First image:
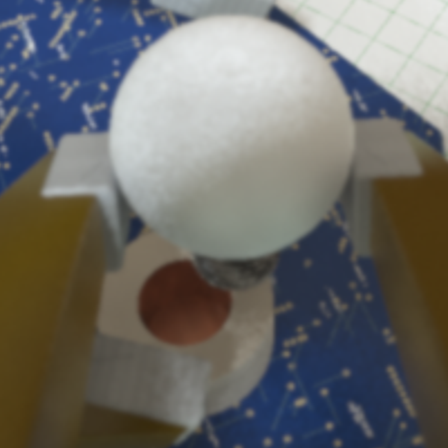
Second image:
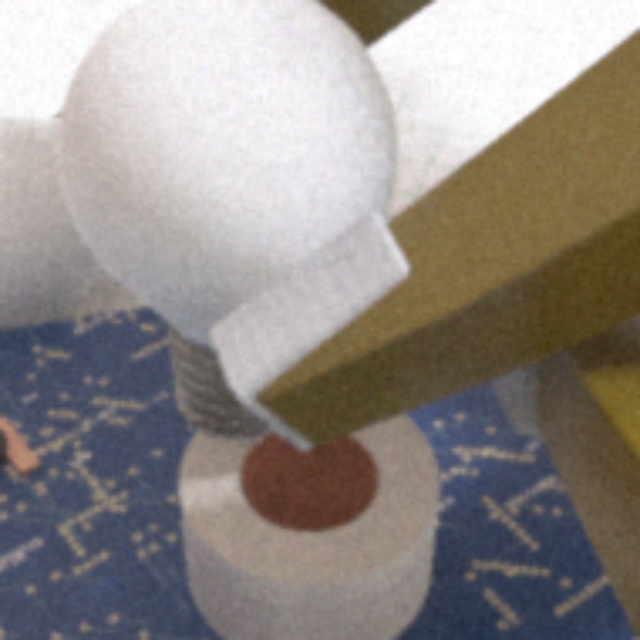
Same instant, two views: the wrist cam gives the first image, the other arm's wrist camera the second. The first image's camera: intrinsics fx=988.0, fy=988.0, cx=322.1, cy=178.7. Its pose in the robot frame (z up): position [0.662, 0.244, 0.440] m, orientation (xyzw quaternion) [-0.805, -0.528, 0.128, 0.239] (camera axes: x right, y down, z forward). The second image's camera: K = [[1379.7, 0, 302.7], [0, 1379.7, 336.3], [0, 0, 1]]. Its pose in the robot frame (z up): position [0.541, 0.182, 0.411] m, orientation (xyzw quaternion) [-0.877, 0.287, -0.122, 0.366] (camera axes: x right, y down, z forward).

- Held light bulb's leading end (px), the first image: [236, 252]
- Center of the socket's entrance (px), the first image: [185, 301]
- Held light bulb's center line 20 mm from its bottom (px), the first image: [234, 186]
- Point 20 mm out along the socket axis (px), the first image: [174, 241]
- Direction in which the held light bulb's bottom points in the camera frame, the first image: [-0.06, 0.52, 0.85]
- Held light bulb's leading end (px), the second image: [240, 396]
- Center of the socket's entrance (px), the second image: [309, 476]
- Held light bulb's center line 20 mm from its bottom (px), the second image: [233, 253]
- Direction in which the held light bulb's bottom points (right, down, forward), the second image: [0.00, 0.72, 0.69]
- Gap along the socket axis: 0.55 cm
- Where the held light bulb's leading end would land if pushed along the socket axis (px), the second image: [241, 431]
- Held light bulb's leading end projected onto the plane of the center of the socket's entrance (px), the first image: [237, 268]

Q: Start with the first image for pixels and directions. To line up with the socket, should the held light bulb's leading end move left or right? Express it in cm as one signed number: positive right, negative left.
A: -0.87

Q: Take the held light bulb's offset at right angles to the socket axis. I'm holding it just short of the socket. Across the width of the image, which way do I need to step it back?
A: To the left.

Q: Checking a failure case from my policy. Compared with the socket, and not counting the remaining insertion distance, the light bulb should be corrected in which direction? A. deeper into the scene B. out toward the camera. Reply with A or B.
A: B

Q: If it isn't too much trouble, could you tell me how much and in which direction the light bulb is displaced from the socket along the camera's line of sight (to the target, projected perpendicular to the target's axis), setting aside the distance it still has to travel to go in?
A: 4.6 mm away from the camera

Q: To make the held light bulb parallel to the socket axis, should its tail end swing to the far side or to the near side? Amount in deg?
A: 0.2 degrees to the far side

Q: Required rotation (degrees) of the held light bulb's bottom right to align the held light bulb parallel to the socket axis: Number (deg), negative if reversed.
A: +0.9
